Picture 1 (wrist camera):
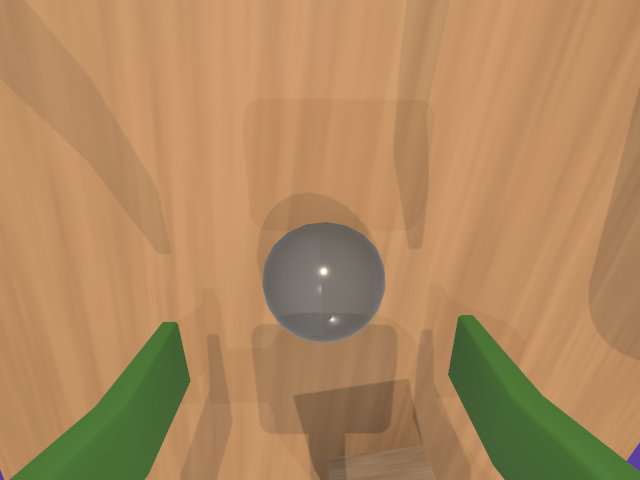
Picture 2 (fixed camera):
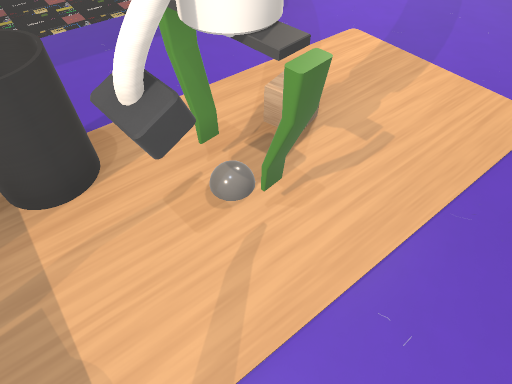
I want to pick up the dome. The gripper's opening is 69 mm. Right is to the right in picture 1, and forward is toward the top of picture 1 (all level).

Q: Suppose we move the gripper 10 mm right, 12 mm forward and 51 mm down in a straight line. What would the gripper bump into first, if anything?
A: The table
